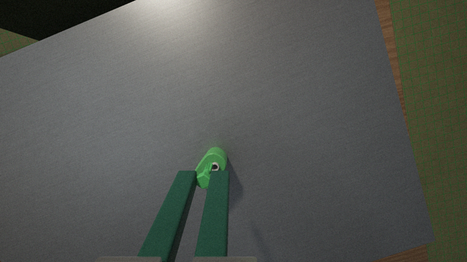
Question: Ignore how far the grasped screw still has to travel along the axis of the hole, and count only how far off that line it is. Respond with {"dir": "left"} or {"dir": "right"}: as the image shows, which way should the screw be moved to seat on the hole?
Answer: {"dir": "right"}

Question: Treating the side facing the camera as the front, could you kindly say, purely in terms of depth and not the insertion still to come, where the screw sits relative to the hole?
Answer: In front of it

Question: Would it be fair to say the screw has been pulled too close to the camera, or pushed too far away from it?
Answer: pulled
